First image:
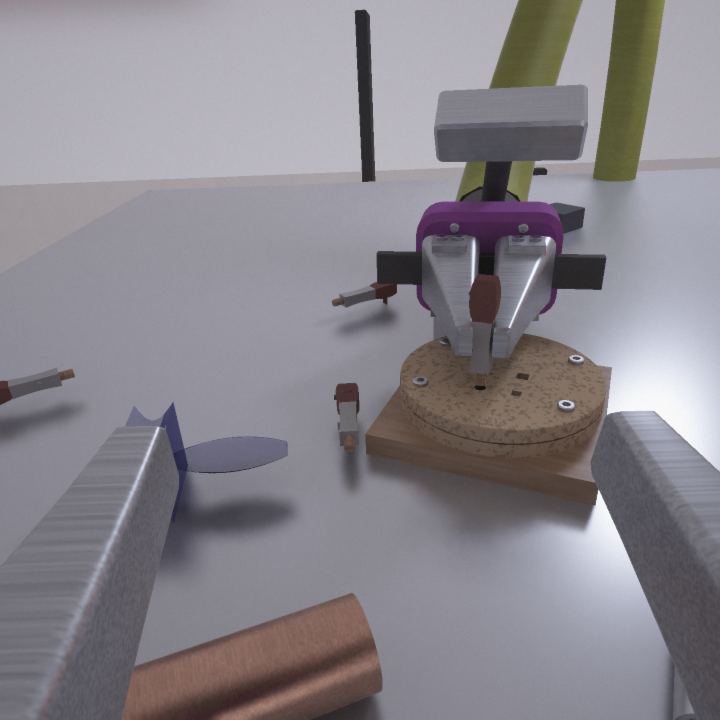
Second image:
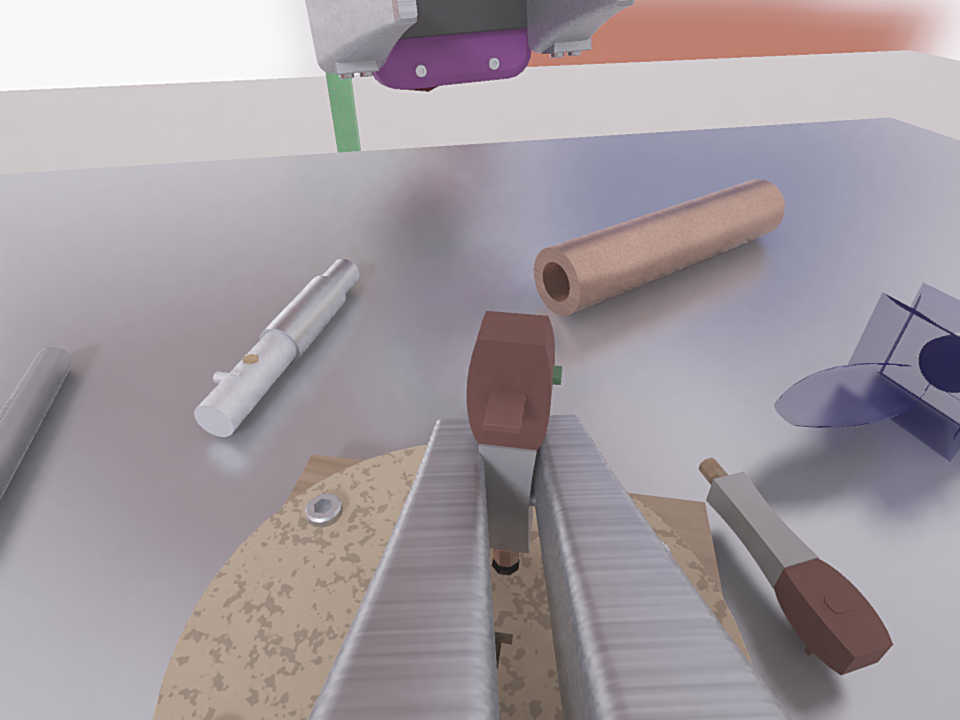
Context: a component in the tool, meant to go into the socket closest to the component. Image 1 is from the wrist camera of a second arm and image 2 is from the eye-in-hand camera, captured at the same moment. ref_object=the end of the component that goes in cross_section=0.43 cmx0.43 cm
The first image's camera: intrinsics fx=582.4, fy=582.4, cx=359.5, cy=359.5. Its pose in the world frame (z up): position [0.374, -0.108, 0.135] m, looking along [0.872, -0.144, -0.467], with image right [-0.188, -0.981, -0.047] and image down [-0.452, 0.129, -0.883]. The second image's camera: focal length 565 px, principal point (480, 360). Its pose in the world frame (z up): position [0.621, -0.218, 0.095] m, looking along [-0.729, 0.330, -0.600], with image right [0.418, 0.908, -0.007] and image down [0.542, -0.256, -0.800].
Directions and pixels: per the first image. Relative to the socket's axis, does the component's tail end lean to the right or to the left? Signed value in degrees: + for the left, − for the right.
0.0

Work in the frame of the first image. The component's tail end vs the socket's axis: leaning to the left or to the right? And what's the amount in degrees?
0.0 degrees
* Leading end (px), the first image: (480, 383)
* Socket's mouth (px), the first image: (480, 387)
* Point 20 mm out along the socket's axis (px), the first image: (482, 344)
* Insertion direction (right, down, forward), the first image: [0.05, 0.88, 0.47]
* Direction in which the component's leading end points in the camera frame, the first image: [0.05, 0.88, 0.47]
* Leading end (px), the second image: (506, 555)
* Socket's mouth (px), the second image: (505, 562)
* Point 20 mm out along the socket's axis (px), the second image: (508, 484)
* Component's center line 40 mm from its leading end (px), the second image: (512, 368)
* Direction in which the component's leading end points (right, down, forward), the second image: [0.01, 0.80, 0.60]
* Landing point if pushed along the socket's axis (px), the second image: (505, 562)
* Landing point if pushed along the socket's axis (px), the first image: (480, 387)

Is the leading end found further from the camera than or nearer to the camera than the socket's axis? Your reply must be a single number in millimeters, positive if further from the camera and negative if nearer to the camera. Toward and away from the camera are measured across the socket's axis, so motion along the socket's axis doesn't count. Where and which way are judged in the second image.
0.0
